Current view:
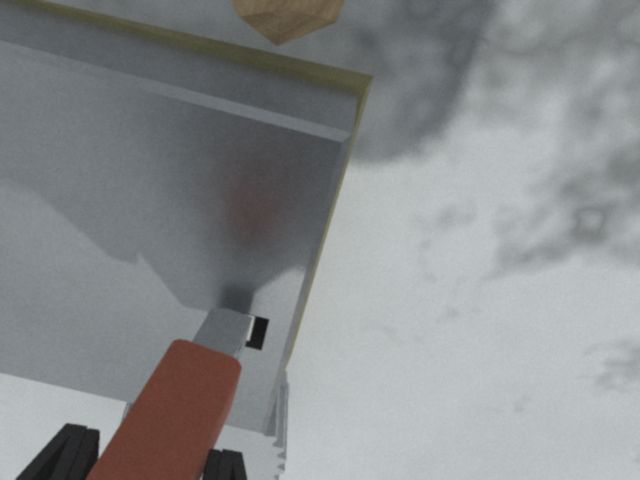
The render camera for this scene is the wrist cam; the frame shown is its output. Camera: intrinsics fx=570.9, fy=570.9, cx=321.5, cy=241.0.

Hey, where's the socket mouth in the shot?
[245, 330]

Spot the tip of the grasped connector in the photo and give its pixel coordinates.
[229, 325]

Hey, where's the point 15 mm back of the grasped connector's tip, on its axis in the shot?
[196, 388]

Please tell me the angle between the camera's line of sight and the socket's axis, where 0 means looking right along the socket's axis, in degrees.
45.0°

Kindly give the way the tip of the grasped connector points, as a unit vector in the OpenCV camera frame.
[0.21, -0.53, 0.82]

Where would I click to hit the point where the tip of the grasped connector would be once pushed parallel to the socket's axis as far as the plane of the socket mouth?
[233, 313]

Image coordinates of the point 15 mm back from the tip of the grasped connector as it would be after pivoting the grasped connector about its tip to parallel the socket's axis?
[206, 392]

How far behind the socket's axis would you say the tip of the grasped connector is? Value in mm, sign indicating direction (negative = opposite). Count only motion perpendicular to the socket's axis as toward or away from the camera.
-3.3

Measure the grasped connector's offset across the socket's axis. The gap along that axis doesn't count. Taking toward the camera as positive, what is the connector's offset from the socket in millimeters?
3.3 mm
